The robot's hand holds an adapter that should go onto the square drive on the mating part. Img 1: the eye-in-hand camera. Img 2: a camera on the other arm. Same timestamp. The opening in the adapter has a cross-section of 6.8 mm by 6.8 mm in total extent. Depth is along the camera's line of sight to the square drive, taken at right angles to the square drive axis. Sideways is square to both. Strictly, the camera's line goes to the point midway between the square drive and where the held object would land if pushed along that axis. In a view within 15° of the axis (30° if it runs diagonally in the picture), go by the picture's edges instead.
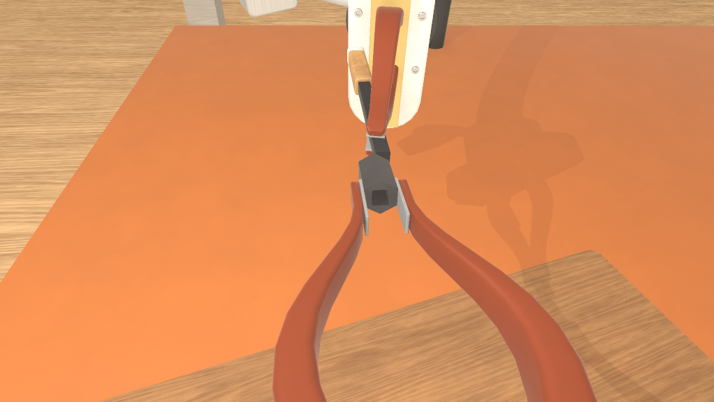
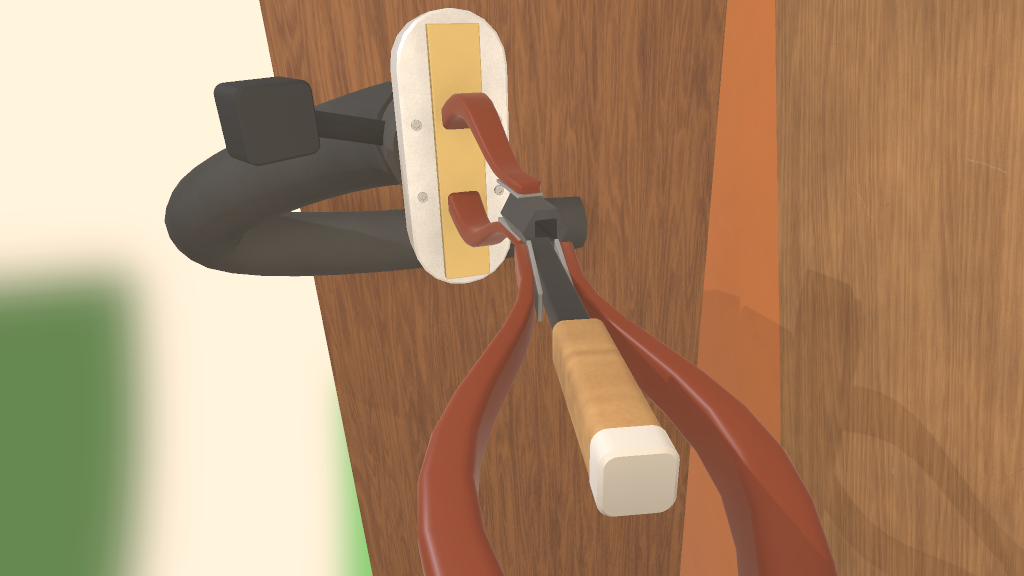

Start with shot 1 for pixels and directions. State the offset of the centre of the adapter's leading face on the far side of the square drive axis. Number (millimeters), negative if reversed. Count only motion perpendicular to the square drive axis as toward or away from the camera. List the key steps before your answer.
Shot 1: leading end at (373, 168), square drive at (382, 158)
Shot 2: leading end at (546, 230), square drive at (537, 248)
Let g be the gap along the axis, d the offset away from shot 1's camera, and s the offset to the right in shot 1
s ≈ -4.8 mm
In shot 1 it looks 3.1 mm out along the axis: 0.64 g + 0.77 d + 0.02 s = 3.1
In shot 2 it looks 3.8 mm out along the axis: 0.32 g - 0.54 d - 0.78 s = 3.8
Solving: g = 3.0 mm, d = 1.7 mm
Final answer: 1.7
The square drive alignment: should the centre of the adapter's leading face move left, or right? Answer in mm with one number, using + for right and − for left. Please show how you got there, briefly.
Leading end at (373, 168), square drive at (382, 158)
Gap along the axis ≈ 3.0 mm
Pushed straight on, it lands at (372, 163)
Its miss has a component of 11.4 px left
Scale that way ≈ 2.37 px/mm
Offset = 11.4 / 2.37 = 4.8 mm
Final answer: 4.8
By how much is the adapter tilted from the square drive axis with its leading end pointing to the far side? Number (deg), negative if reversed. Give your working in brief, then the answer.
If it were straight, the adapter would be seen about 41° from end-on
It's seen about 29° from end-on
Its back end leans 41 - 29 = 12° to the near side, so its leading end points to the far side
Final answer: 12
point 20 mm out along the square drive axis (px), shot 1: (391, 190)
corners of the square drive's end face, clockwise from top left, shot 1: (375, 152), (390, 151), (389, 163), (374, 164)
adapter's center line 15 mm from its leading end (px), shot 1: (377, 186)
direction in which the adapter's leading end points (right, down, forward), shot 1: [-0.08, -0.54, 0.84]
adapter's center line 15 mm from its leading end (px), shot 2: (529, 217)
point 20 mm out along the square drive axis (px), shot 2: (530, 230)
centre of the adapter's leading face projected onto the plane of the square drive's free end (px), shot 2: (547, 233)
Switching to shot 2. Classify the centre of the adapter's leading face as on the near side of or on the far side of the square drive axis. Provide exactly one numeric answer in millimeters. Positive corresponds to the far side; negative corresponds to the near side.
-2.8
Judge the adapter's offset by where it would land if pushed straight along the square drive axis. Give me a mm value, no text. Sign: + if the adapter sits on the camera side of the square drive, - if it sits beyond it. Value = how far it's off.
2.8
